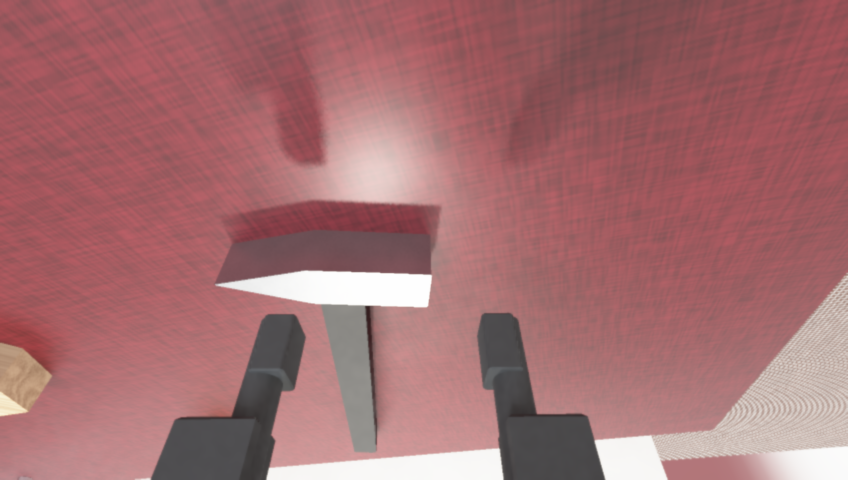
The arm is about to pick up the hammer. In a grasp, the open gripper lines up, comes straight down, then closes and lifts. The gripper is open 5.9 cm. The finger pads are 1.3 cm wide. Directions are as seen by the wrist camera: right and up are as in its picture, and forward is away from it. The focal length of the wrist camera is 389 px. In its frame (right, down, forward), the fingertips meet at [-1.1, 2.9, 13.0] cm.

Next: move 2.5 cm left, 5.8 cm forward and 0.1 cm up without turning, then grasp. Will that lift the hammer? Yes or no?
Yes
